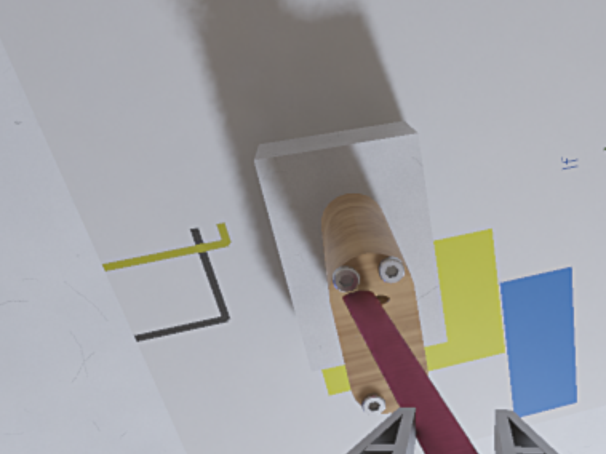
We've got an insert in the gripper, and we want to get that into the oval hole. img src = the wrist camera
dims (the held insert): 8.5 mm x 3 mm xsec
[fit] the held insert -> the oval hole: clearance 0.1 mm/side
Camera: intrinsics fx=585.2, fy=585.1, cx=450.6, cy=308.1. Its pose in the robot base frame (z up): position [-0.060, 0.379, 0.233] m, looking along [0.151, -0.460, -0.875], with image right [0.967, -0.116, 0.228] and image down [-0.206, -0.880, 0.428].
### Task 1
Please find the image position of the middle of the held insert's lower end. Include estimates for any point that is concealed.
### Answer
(358, 295)
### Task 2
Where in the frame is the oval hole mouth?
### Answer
(373, 301)
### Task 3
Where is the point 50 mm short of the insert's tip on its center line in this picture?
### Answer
(419, 399)
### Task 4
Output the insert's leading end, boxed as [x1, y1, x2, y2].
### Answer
[342, 290, 373, 301]
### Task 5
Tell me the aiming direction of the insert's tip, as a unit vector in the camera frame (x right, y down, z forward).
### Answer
[-0.37, -0.41, 0.83]
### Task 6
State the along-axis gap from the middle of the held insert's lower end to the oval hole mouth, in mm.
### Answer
1.8 mm
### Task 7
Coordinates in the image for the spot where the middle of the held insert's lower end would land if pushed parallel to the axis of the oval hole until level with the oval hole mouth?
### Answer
(357, 293)
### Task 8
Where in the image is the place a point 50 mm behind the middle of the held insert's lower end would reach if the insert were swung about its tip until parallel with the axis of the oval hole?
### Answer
(381, 404)
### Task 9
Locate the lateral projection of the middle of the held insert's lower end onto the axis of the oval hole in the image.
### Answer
(374, 304)
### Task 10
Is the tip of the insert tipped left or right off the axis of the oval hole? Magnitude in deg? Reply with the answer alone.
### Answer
left, 8.2°
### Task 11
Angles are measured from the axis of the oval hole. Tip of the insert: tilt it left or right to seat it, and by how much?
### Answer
Right by 8.2°
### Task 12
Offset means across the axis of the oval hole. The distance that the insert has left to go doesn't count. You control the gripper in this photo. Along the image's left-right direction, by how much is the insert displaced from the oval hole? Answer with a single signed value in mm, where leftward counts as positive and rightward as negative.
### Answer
+3.5 mm
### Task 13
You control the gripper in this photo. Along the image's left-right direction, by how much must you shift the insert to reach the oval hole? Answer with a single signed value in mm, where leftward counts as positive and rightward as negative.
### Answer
-3.5 mm
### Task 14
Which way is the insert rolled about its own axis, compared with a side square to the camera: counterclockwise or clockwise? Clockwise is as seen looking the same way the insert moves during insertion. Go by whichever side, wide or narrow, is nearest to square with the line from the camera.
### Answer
clockwise
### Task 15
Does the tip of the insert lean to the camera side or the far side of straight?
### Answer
It leans to the camera side, by 1.6°.
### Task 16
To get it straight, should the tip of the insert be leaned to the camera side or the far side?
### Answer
Lean it 1.6° to the far side.
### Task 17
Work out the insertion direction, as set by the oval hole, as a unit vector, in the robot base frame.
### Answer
[0.00, 0.00, -1.00]
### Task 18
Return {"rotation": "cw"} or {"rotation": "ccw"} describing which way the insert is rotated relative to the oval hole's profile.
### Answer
{"rotation": "cw"}
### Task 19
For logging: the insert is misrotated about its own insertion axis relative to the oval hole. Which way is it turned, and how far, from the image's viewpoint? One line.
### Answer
clockwise 7.2 degrees
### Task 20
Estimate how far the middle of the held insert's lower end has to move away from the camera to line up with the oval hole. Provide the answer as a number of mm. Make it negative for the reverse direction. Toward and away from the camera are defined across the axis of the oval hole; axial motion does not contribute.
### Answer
3.5
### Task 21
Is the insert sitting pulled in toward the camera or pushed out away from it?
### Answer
Pulled in toward the camera, 3.5 mm.
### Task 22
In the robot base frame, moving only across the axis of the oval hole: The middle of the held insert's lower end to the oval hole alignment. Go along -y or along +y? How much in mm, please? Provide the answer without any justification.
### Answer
-y, 3.4 mm
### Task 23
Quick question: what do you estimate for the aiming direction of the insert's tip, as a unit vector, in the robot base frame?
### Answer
[-0.14, 0.02, -0.99]
